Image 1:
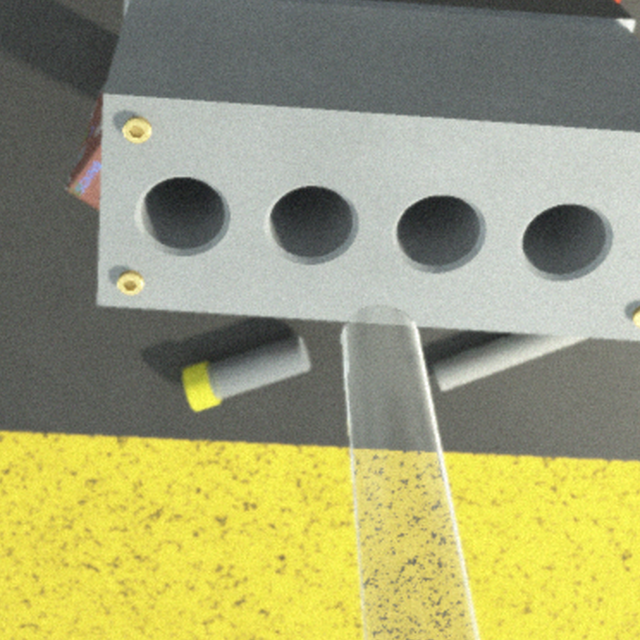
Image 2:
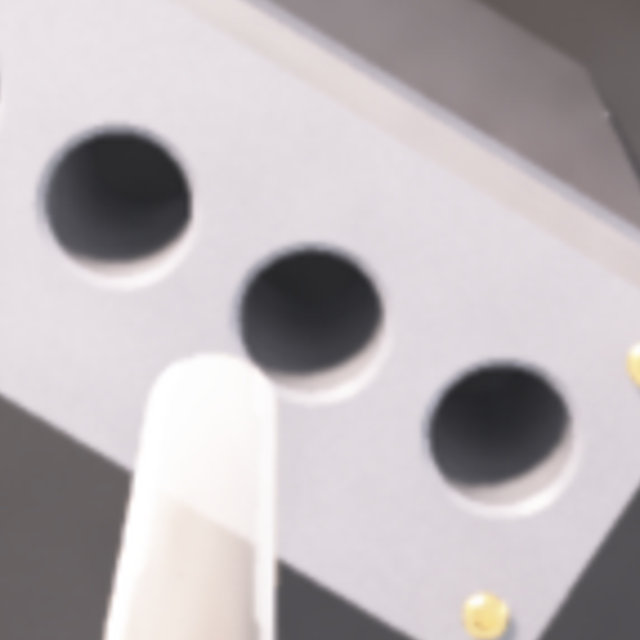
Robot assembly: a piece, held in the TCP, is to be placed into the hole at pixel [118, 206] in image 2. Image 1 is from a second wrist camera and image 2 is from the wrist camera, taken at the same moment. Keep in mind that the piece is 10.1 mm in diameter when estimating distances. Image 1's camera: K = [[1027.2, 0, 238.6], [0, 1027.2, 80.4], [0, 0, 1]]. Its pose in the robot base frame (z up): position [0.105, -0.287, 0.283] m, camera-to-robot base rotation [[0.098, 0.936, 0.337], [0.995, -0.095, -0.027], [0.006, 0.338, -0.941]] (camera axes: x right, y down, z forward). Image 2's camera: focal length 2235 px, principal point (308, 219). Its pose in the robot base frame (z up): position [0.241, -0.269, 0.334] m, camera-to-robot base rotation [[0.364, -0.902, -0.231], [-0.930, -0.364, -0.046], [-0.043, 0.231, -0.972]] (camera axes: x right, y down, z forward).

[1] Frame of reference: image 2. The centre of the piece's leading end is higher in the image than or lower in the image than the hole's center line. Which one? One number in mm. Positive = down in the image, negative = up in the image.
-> 11.2

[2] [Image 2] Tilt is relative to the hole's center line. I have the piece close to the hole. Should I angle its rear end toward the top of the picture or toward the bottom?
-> Top

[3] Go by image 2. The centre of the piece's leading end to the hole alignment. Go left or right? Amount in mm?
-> Left, 10.1 mm

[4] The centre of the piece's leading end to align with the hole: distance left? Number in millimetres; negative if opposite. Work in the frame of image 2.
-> 10.1

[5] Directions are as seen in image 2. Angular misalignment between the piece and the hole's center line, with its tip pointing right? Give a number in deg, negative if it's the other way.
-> 0
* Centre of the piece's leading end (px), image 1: (379, 334)
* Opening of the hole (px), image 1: (438, 233)
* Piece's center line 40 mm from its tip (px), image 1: (411, 568)
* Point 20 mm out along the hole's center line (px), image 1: (463, 309)
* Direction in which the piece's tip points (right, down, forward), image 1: [0.05, -0.33, 0.94]
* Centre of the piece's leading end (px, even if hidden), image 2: (214, 411)
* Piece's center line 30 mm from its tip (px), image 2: (198, 569)
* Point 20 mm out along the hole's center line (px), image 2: (98, 244)
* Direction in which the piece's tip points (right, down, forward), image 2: [-0.01, -0.26, 0.96]
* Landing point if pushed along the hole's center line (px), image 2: (228, 324)
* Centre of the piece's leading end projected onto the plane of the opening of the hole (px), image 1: (354, 205)
